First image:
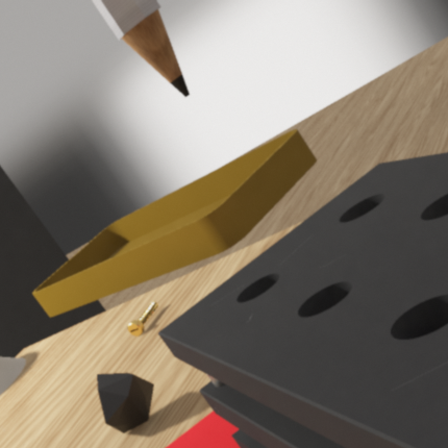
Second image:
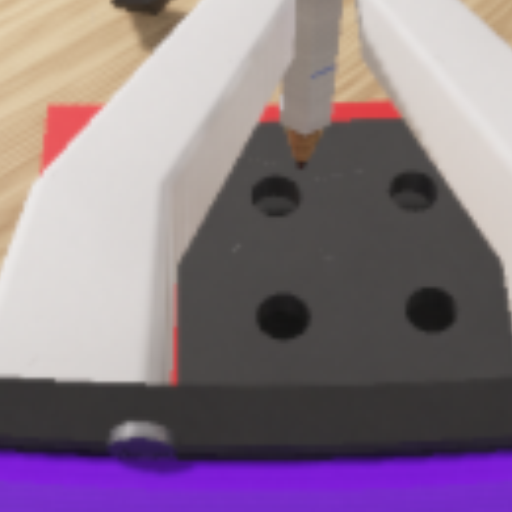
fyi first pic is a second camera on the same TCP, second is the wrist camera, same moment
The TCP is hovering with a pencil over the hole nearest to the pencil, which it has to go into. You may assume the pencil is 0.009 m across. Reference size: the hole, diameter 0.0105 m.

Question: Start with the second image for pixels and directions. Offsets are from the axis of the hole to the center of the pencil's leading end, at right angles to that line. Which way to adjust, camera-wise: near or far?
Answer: Near.

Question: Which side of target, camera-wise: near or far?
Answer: Far.

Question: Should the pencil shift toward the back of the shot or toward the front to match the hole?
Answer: Toward the front

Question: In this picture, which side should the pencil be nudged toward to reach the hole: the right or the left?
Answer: It should be nudged toward the left.

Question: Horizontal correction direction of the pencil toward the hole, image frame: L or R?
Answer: L

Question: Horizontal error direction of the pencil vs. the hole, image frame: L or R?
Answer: R
